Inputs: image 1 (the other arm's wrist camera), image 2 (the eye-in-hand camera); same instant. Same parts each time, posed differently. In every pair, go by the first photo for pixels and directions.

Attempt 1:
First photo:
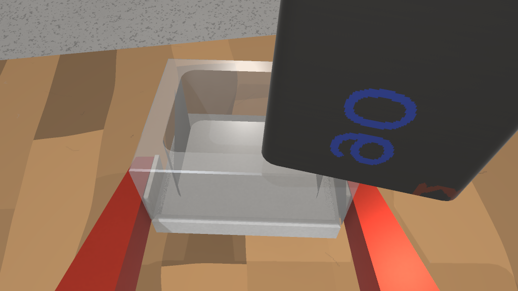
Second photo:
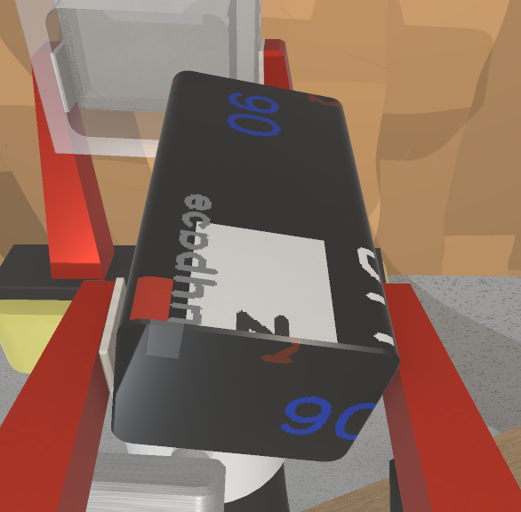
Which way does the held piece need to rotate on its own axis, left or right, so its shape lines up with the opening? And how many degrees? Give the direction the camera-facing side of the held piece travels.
right, 10.4°

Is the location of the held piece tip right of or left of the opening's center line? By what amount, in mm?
right, 26.5 mm

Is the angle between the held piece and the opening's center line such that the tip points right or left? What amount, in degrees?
left, 3.2°
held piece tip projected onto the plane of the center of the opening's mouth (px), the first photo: [352, 145]
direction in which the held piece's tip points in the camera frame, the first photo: [-0.07, 0.67, 0.74]

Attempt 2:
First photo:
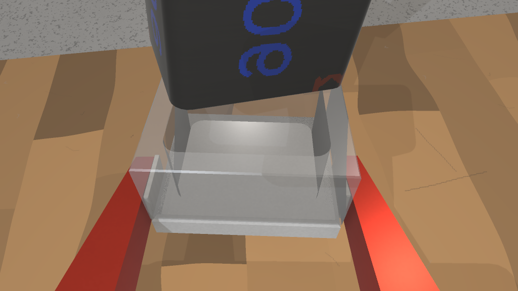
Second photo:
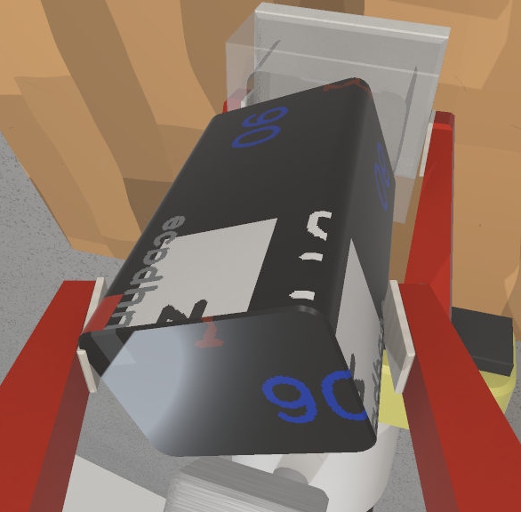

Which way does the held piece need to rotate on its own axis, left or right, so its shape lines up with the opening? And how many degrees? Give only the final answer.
left, 22.7°

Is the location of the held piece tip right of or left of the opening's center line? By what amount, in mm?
left, 1.2 mm

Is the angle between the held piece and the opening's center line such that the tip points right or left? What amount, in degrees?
left, 6.0°
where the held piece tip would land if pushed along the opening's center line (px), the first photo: [244, 101]
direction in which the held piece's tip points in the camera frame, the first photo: [-0.12, 0.68, 0.72]

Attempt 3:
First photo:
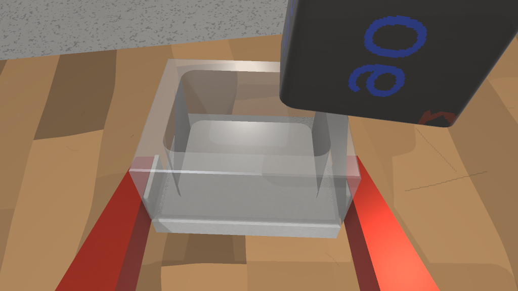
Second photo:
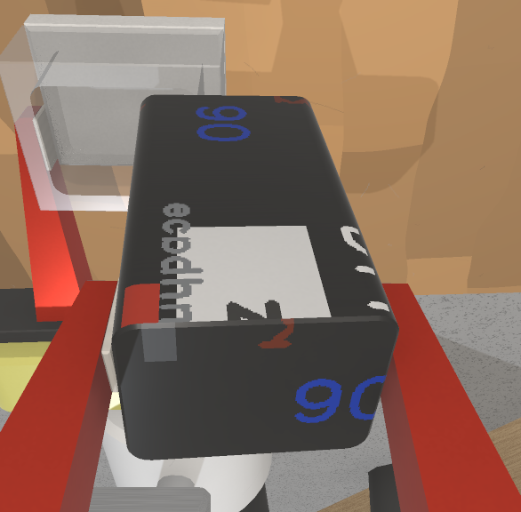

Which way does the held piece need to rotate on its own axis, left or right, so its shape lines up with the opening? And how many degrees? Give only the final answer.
right, 2.2°

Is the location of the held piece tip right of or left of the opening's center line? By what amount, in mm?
right, 26.2 mm

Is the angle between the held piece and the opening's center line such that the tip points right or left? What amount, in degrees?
left, 4.7°
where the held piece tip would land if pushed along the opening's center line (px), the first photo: [351, 104]
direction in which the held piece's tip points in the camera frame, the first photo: [-0.11, 0.69, 0.71]

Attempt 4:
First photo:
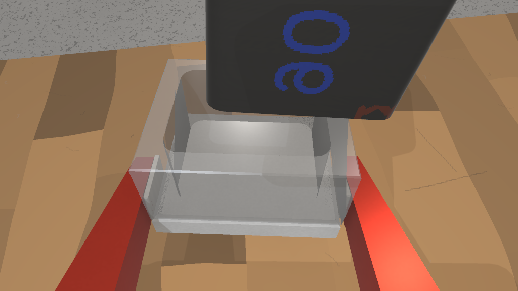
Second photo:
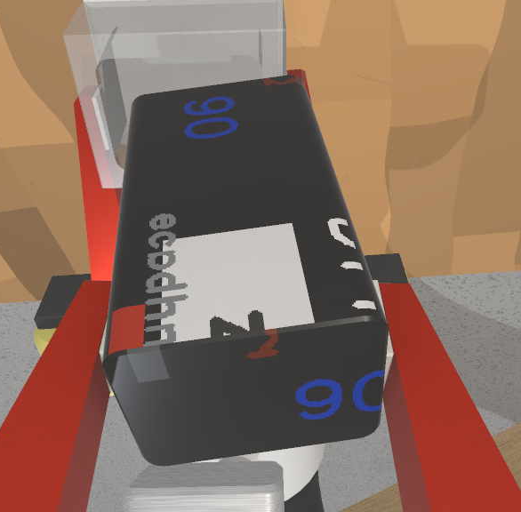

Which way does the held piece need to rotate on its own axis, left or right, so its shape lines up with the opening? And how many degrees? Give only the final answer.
left, 3.7°

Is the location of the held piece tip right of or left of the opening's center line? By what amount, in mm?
right, 10.7 mm

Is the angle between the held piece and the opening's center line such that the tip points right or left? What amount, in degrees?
left, 5.5°
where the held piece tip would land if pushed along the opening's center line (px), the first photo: [290, 110]
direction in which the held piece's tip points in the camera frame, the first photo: [-0.11, 0.65, 0.76]

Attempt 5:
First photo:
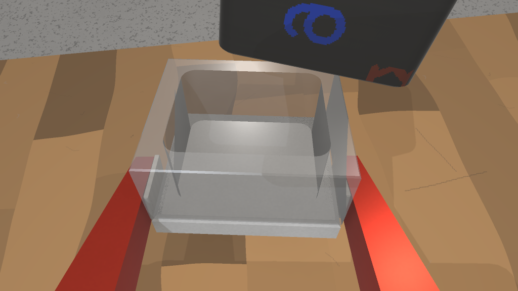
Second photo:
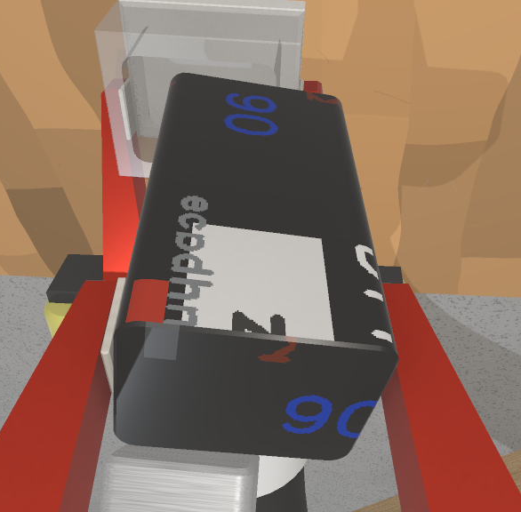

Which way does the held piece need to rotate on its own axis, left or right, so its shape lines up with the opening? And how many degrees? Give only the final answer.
right, 8.4°

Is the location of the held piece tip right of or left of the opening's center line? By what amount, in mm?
right, 14.9 mm

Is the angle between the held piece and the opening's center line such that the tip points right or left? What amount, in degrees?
left, 5.8°
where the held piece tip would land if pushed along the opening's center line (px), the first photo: [306, 97]
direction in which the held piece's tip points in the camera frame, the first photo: [-0.12, 0.64, 0.76]
